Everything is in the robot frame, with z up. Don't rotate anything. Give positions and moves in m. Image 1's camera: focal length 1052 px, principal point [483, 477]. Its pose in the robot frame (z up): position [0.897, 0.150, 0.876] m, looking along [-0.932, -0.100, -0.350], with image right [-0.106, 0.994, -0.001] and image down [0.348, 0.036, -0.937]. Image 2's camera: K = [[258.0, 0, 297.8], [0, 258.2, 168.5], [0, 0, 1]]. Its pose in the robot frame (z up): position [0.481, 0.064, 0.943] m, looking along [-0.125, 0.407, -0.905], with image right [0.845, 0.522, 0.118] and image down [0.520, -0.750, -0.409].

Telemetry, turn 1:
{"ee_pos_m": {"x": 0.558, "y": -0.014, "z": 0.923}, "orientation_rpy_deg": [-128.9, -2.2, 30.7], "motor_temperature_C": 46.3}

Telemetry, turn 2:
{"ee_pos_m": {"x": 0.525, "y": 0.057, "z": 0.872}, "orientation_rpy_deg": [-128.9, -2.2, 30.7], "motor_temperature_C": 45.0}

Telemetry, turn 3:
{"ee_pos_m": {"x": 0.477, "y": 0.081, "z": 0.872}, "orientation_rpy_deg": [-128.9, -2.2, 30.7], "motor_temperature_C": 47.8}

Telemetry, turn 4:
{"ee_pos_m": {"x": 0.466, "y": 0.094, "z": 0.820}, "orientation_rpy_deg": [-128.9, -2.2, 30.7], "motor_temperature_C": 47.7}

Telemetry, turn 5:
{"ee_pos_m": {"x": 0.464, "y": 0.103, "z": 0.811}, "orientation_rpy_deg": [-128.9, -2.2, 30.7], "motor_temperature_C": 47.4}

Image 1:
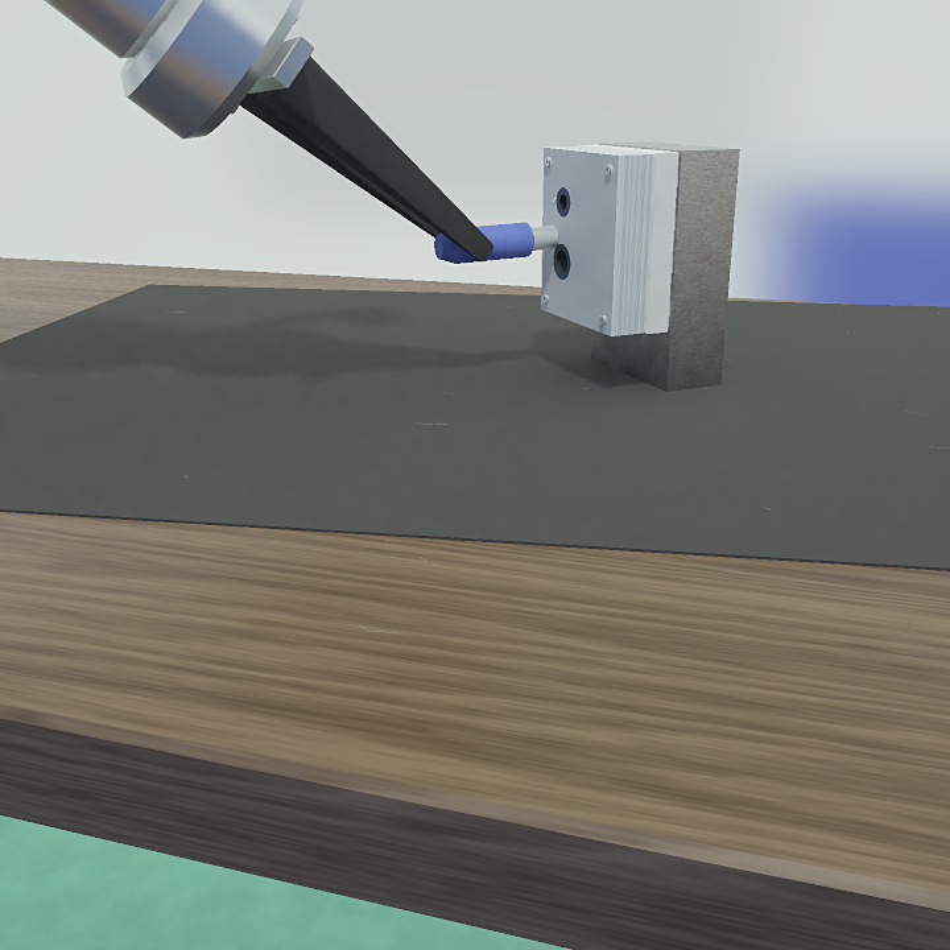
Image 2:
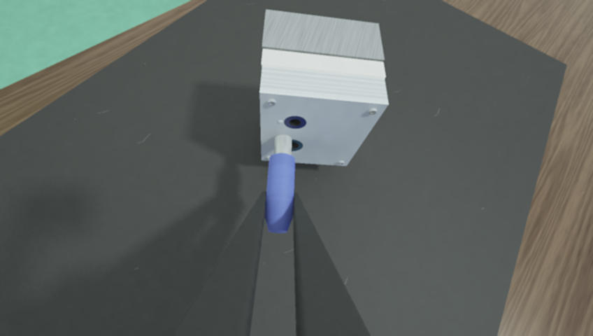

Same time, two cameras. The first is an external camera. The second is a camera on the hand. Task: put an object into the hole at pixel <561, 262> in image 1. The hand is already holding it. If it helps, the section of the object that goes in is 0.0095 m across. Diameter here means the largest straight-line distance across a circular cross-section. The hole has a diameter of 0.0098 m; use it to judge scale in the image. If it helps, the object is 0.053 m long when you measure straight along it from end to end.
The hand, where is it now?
{"x": 0.464, "y": 0.103, "z": 0.811}

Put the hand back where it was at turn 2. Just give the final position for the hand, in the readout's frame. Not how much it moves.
{"x": 0.525, "y": 0.057, "z": 0.872}

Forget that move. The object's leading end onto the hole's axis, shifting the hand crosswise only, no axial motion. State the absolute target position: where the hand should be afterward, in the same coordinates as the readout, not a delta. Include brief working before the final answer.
Now at {"x": 0.464, "y": 0.103, "z": 0.811}
Move by {"x": 0.004, "y": 0.003, "z": -0.010}
x: 0.464 + 0.004 = 0.468
y: 0.103 + 0.003 = 0.106
z: 0.811 - 0.010 = 0.801
=> {"x": 0.468, "y": 0.106, "z": 0.801}
